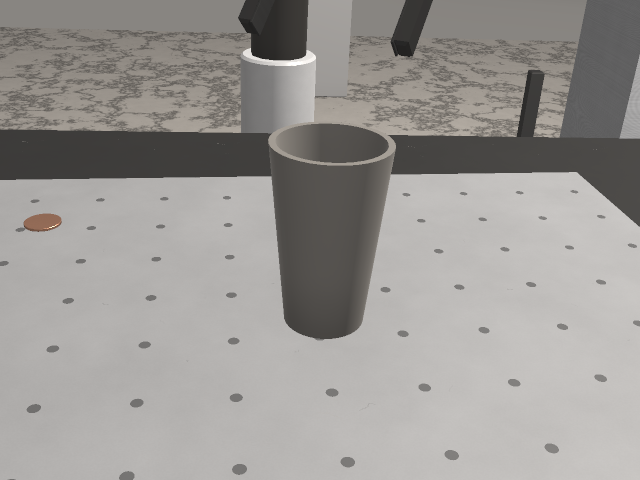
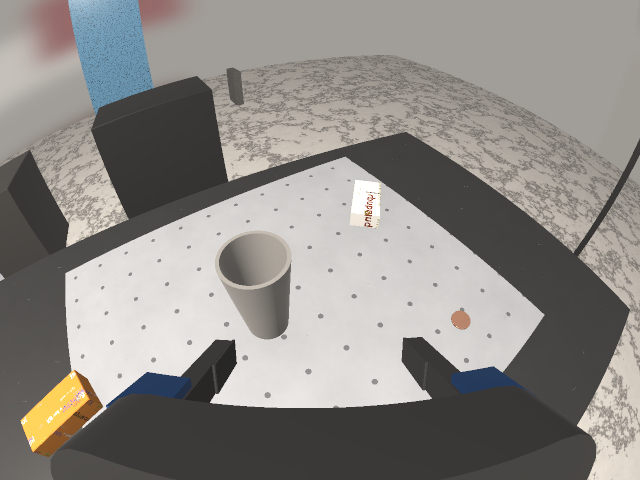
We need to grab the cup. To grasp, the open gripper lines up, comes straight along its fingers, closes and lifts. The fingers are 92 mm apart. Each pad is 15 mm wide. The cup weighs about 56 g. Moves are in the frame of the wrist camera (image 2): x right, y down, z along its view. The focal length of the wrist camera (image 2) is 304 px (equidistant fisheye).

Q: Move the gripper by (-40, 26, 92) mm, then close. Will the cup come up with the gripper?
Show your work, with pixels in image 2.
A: Open fingertips: (222, 339) and (327, 341)
Their height above the table: 46 mm
Way in: clear.
Between the pads: nothing. They close 19 mm to the side of it.
Answer: No

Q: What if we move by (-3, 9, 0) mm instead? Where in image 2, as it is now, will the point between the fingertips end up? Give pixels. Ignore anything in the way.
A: (314, 368)

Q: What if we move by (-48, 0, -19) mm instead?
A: (221, 363)

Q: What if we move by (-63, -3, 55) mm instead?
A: (233, 319)

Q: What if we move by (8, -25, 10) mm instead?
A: (333, 305)

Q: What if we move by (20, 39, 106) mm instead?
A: (341, 351)

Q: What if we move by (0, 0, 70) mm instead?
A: (319, 320)

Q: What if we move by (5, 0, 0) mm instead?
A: (327, 353)

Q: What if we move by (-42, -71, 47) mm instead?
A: (257, 225)
